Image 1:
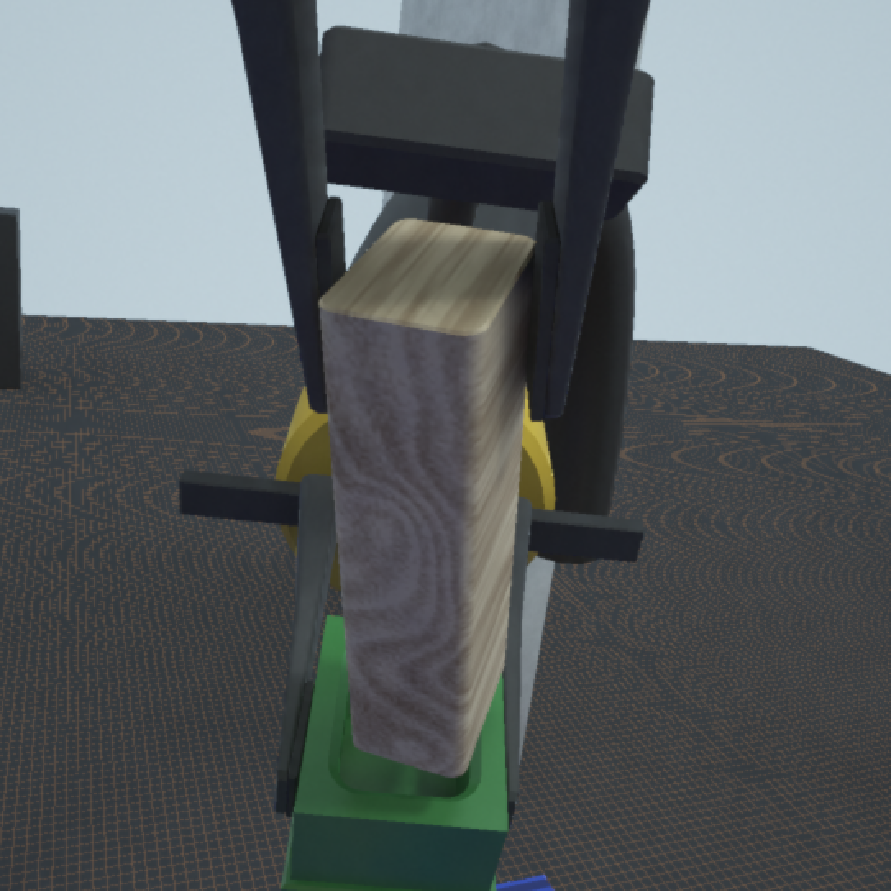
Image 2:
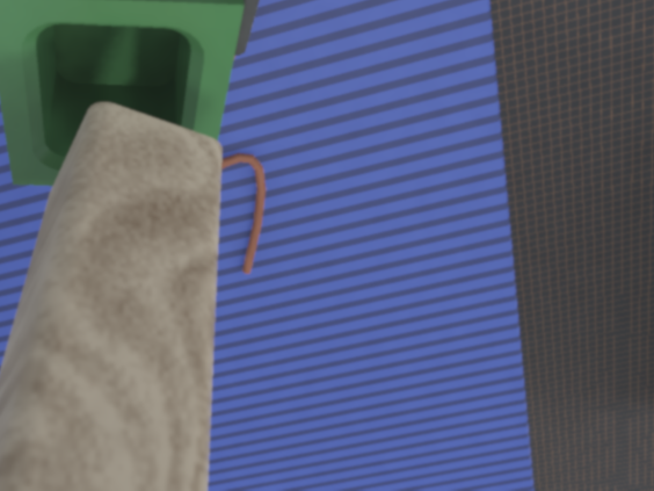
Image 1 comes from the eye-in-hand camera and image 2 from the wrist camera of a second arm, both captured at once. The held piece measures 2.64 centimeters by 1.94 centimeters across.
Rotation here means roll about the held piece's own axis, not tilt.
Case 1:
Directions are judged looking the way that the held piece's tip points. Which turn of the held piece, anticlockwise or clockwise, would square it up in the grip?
Anticlockwise
